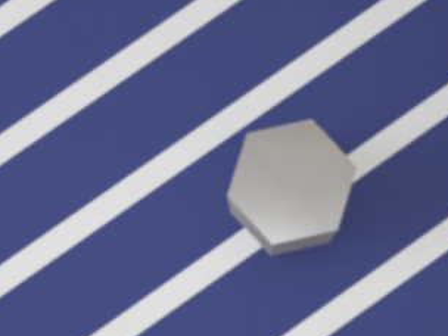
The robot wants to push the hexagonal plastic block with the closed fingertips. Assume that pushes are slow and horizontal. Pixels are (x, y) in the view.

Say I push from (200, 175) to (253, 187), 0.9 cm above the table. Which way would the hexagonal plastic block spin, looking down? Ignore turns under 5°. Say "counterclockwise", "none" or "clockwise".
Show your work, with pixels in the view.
In the view, it goes mostly right.
The center of mass is at (290, 191). Projected to the push's height, it's at (289, 195).
The push's line passes through the center of mass.
Pushing right, through the center of mass, slides it with almost no turn.
Answer: none
